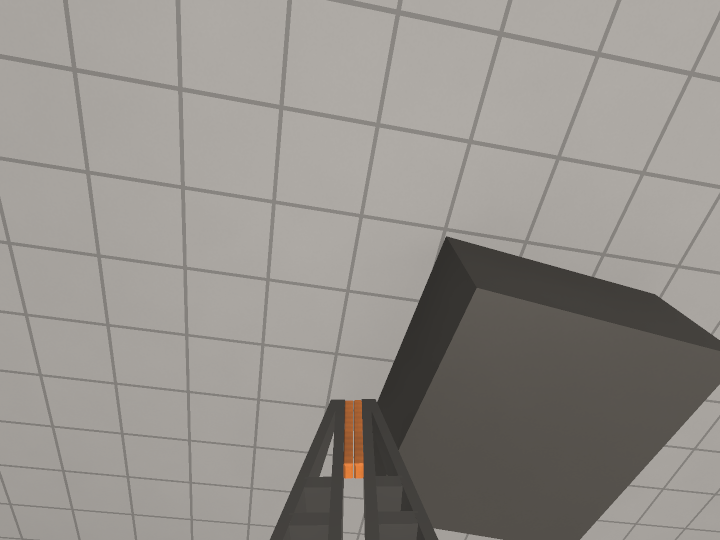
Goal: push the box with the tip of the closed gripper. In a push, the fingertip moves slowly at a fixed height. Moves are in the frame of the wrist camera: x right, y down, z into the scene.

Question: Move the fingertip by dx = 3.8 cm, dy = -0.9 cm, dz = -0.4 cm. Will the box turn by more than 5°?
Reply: Yes
